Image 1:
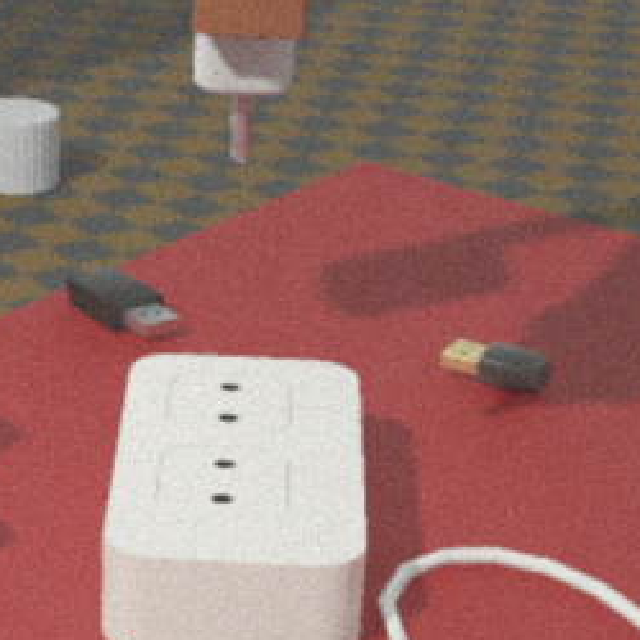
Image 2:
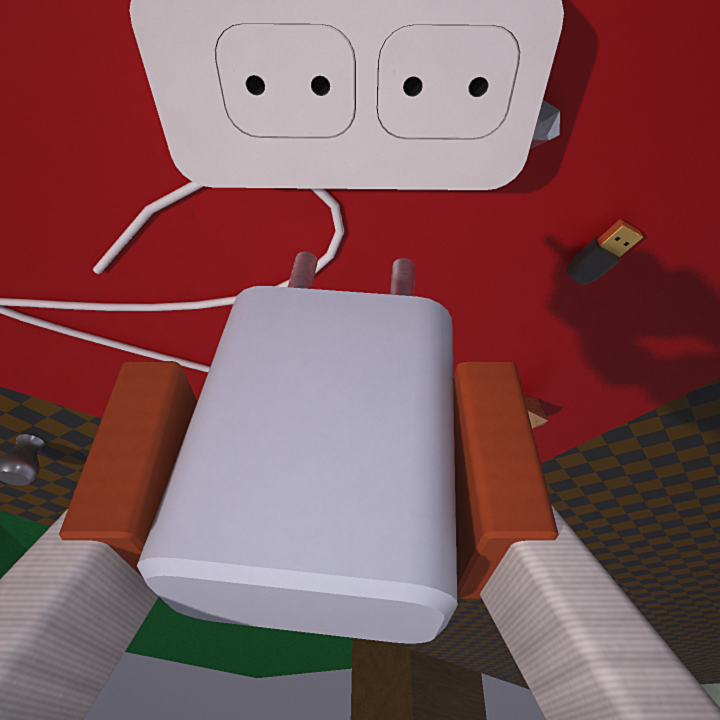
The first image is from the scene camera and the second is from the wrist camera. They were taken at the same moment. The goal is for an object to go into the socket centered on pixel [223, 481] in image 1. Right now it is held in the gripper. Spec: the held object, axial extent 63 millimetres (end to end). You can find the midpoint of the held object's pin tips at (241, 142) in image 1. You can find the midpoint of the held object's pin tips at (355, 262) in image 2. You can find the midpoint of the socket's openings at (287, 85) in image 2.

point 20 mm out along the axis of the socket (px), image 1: (226, 405)
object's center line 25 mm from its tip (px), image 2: (339, 360)
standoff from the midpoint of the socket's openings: 77.8 mm
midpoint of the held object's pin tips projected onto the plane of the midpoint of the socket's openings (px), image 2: (361, 87)
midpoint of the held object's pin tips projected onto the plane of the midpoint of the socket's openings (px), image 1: (228, 443)

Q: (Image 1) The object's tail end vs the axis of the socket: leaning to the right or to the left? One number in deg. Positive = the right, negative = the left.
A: -0.3

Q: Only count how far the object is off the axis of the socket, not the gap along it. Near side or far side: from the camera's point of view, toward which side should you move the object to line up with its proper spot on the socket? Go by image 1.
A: Near side

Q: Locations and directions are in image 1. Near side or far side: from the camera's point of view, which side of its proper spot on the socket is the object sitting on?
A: Far side

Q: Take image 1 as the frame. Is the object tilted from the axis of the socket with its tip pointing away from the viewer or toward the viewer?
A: away

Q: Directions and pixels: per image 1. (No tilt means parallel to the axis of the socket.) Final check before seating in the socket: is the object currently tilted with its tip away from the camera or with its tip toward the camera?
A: It is tilted with its tip 4.9° away from the camera.
